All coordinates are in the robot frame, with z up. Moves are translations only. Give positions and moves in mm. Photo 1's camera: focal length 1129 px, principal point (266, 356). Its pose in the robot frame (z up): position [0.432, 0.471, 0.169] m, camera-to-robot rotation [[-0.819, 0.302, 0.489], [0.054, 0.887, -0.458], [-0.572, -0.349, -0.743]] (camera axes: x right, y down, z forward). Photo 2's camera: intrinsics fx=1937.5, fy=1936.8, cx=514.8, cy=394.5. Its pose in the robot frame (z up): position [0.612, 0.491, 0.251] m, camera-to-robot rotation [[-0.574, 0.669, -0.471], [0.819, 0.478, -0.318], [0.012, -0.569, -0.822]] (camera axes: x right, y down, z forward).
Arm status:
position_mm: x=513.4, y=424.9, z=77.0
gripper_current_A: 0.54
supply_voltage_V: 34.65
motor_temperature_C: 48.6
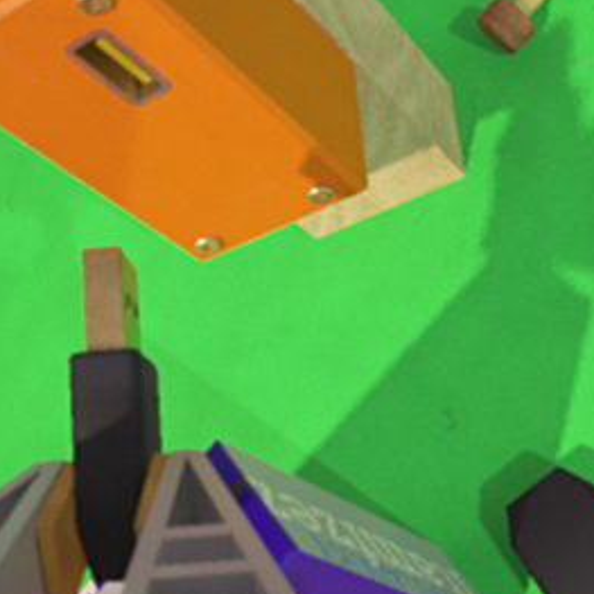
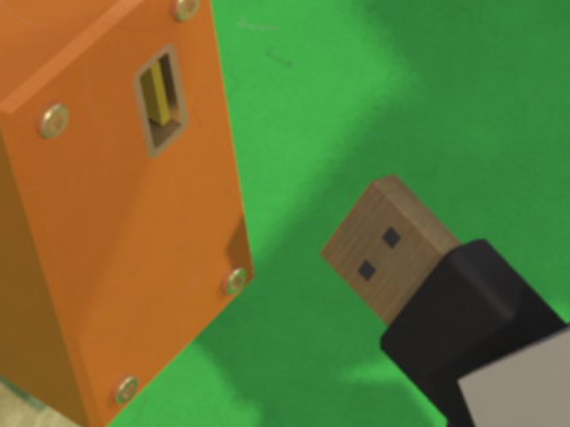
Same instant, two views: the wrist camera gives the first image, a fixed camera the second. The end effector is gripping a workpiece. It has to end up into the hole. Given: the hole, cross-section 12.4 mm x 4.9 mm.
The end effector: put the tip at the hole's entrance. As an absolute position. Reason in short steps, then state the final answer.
Now at x=513.4, y=424.9, z=77.0
Move by x=-0.6, y=-29.0, z=-0.7
x: 513.4 - 0.6 = 512.8
y: 424.9 - 29.0 = 395.9
z: 77.0 - 0.7 = 76.3
=> x=512.8, y=395.9, z=76.3

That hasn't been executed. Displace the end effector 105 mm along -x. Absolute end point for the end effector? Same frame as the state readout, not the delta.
x=408.4, y=424.9, z=77.0

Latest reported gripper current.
0.54 A
